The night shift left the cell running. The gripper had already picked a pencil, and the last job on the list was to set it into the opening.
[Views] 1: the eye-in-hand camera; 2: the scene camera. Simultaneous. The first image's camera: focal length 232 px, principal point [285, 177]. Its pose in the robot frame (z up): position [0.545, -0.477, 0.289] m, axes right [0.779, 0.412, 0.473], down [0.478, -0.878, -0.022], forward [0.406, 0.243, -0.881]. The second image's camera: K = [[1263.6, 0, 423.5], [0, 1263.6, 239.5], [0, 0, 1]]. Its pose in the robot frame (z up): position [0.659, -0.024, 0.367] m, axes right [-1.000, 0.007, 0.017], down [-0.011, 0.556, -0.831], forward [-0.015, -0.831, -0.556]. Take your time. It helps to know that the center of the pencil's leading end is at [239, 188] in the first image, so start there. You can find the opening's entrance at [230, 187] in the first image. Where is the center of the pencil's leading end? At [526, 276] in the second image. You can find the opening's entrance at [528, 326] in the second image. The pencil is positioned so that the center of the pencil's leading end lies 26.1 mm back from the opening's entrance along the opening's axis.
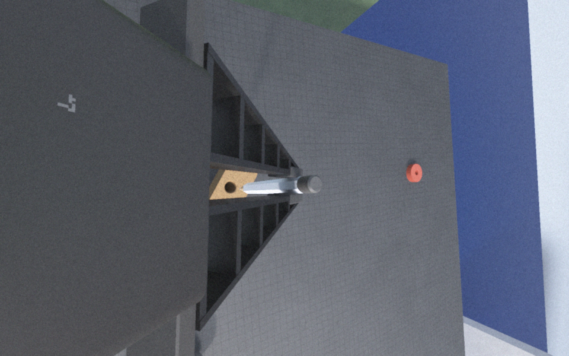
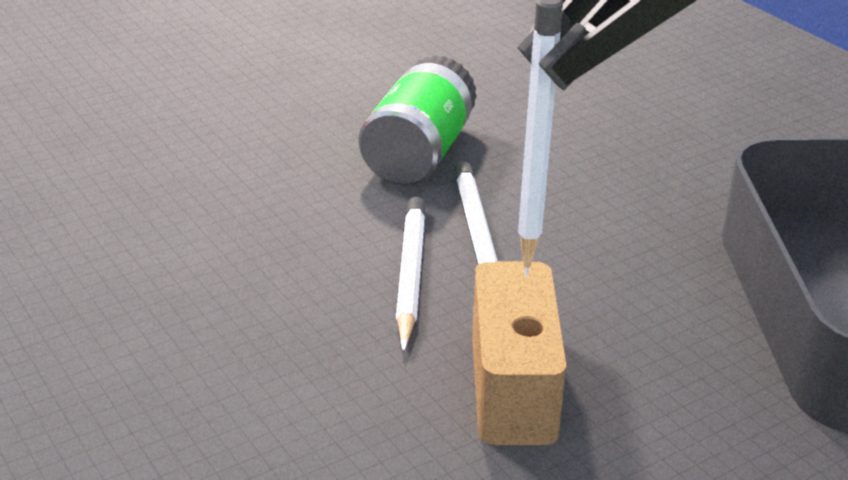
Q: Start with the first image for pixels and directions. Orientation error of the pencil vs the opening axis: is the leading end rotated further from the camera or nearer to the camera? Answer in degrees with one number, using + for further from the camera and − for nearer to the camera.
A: -1

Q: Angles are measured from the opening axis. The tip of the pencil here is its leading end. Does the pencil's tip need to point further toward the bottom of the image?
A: No

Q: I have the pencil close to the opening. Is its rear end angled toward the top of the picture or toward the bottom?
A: Top

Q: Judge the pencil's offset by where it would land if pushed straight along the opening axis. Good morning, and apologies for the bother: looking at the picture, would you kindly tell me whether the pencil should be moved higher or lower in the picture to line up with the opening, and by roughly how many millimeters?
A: Higher, by 0.9 mm

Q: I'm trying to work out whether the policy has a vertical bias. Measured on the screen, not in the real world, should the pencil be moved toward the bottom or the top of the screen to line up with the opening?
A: Top

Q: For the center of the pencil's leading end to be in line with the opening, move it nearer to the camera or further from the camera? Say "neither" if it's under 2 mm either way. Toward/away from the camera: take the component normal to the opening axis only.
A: nearer

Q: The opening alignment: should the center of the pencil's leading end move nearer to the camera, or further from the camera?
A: nearer

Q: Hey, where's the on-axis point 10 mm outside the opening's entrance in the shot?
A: [233, 187]

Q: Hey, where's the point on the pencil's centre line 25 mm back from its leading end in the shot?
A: [248, 188]

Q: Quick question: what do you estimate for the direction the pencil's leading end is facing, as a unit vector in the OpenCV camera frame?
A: [-0.49, 0.06, 0.87]

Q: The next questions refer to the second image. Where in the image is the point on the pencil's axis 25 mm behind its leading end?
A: [530, 227]

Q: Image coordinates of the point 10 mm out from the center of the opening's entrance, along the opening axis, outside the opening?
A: [529, 307]

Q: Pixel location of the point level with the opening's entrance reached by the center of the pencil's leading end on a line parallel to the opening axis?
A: [522, 326]

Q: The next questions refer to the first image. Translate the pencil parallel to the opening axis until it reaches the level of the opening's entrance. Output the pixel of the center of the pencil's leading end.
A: [232, 188]

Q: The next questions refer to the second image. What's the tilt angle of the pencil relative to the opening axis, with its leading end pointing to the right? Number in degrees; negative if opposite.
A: 0

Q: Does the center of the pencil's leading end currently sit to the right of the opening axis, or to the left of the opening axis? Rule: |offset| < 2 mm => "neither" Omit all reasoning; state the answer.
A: left

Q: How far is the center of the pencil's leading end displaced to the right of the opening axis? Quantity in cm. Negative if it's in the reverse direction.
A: -0.25
